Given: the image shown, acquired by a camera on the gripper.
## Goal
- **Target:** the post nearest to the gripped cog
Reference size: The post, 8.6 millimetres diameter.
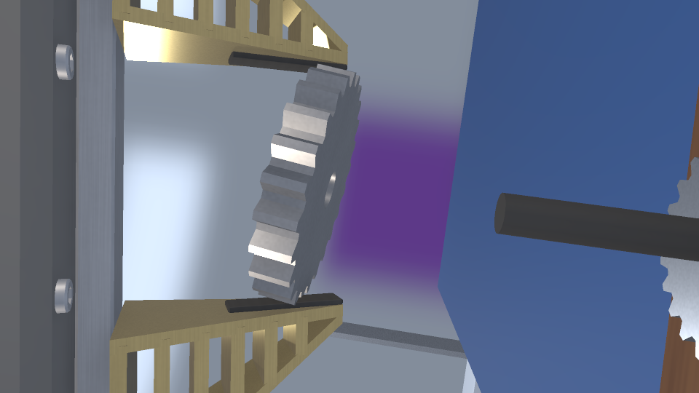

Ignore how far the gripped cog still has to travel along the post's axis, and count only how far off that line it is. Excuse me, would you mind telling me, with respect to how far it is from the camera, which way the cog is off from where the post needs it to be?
Too far from the camera
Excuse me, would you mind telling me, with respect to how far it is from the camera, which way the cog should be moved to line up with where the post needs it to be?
Nearer the camera
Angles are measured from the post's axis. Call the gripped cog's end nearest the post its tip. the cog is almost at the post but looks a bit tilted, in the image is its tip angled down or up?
its tip is angled down.
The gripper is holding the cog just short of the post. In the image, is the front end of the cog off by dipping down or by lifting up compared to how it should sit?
down
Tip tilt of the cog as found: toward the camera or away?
As found, the tip is tilted 2° toward the camera.
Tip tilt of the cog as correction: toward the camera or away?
As correction, the tip should be tilted 2° away from the camera.
